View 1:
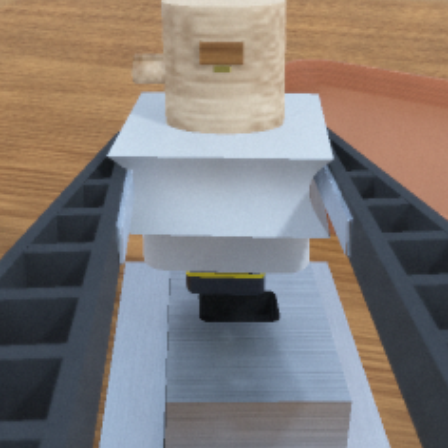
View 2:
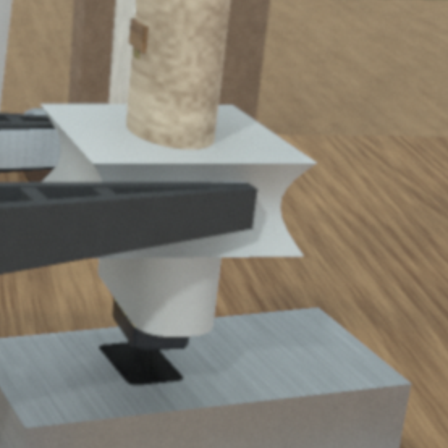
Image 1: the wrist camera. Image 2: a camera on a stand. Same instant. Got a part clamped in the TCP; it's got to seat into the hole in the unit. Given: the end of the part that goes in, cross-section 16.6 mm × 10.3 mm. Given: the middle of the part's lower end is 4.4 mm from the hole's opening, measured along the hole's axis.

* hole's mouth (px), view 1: (238, 305)
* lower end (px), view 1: (226, 281)
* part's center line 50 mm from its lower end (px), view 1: (223, 56)
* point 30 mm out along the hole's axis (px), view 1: (244, 179)
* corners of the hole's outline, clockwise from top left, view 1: (198, 290), (275, 290), (281, 321), (199, 322)
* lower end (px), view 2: (149, 332)
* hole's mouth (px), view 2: (140, 362)
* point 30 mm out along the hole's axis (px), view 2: (154, 202)
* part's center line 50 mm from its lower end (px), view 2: (177, 51)
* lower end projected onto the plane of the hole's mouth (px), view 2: (147, 354)
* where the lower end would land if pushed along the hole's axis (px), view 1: (225, 298)
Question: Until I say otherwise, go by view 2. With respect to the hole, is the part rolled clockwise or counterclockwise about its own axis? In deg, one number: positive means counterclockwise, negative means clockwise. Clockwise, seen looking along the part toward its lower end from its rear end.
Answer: -6
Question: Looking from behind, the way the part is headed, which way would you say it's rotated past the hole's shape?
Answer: Clockwise.
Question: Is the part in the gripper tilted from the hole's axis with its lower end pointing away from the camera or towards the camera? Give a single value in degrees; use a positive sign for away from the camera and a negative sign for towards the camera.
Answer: -3
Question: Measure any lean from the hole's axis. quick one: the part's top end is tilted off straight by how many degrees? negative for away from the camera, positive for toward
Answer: -3°
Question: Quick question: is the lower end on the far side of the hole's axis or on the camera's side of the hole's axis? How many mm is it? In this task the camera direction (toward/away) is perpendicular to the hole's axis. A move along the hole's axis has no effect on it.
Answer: far side, 3.3 mm
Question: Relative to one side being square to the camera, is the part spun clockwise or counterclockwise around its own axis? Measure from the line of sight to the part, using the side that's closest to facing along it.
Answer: counterclockwise
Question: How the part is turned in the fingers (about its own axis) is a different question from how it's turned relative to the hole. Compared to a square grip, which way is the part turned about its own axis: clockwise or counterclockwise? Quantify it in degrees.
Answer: clockwise, 6 deg
